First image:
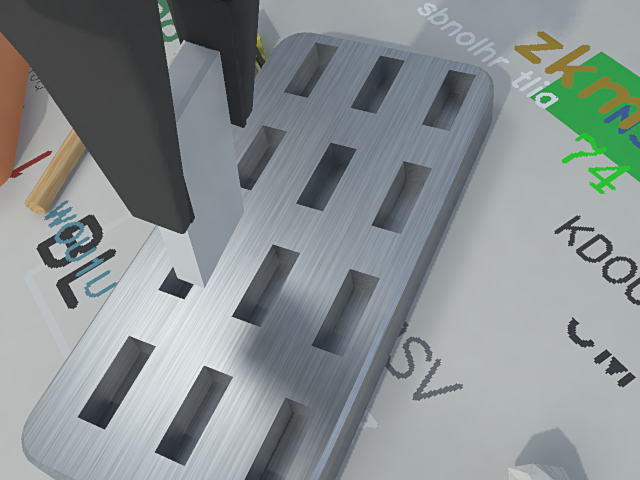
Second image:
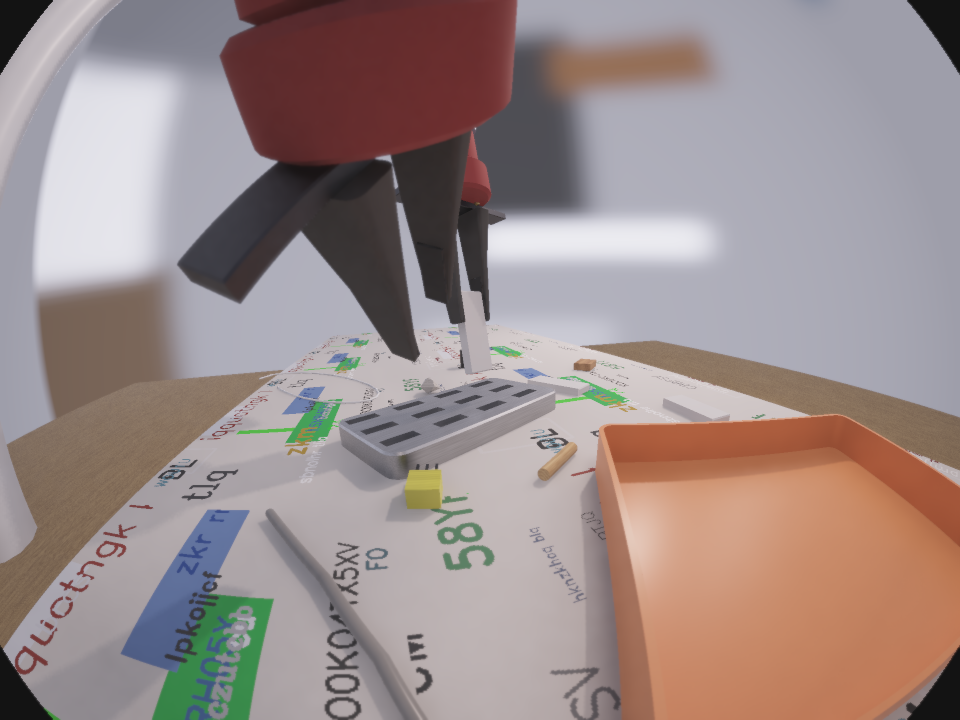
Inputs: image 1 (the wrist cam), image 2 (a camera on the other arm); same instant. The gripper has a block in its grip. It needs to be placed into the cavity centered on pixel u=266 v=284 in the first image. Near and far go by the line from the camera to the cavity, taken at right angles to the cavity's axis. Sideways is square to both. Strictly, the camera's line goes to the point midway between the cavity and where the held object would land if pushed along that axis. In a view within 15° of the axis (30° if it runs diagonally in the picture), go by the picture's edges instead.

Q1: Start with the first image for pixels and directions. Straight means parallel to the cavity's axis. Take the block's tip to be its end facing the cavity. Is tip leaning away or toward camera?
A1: away

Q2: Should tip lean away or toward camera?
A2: toward

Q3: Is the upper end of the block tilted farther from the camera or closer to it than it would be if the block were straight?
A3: closer

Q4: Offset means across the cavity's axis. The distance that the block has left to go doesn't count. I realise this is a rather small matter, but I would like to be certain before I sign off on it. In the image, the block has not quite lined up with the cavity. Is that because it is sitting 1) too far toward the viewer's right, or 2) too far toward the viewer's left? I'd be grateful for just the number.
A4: 2

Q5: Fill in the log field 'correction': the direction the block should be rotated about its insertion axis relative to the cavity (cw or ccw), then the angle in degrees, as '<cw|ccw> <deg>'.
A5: cw 3

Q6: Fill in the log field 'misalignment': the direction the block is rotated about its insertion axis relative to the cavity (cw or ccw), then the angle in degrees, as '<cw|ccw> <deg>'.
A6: ccw 3

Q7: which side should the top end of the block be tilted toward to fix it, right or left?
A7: left
